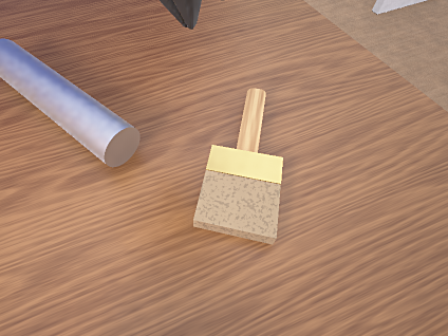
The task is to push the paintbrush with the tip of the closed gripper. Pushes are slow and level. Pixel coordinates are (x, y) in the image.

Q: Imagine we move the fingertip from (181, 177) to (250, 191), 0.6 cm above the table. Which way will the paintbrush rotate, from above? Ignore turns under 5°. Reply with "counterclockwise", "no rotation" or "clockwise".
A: counterclockwise
